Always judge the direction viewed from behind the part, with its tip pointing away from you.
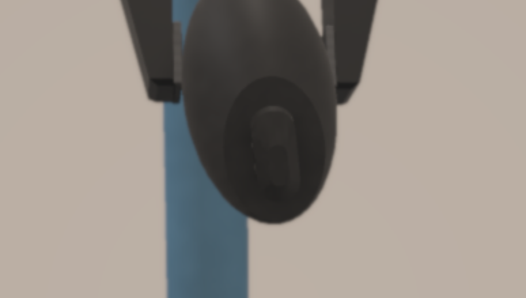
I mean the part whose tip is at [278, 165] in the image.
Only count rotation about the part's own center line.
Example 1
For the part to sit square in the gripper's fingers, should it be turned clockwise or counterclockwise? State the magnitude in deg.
counterclockwise, 10 deg
